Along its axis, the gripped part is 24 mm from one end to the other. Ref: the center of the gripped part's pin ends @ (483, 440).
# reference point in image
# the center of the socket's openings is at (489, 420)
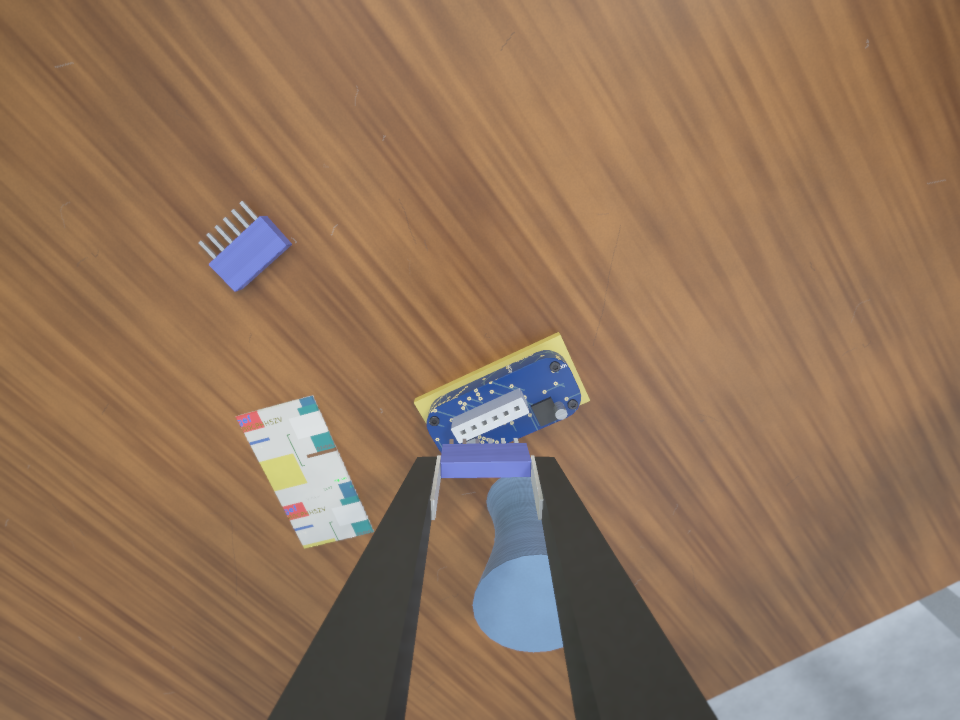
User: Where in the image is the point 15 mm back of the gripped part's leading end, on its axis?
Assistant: (485, 457)

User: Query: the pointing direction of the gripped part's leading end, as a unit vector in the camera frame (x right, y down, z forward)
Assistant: [-0.03, -0.26, 0.97]

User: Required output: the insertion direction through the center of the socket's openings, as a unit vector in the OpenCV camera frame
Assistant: [0.00, -0.34, 0.94]

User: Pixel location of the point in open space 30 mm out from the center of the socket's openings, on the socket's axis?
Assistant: (491, 459)

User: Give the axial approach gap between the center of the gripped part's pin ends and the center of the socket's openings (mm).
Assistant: 13.6

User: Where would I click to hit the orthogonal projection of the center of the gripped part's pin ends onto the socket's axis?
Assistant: (490, 436)

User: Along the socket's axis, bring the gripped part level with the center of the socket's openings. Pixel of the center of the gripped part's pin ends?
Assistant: (483, 424)

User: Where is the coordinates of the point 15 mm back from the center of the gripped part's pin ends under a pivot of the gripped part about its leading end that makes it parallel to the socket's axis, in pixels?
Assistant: (484, 460)

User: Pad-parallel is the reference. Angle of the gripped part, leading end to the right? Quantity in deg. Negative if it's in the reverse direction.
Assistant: -1

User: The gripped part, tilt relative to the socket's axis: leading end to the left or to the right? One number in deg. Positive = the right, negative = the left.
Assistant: -2

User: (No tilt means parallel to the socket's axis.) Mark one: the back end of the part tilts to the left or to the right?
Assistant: right

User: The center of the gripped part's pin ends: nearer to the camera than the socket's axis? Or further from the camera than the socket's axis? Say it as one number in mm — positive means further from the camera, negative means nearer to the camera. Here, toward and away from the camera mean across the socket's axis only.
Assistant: +1.4

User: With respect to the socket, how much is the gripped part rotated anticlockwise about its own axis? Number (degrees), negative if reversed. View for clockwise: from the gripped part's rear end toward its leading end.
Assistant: -26

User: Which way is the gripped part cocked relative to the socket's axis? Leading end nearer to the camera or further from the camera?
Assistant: Further

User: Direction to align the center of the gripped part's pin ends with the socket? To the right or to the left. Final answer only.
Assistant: Right

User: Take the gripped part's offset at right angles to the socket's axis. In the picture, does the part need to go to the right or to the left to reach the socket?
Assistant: It needs to go to the right.

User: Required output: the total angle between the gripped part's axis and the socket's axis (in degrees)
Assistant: 5
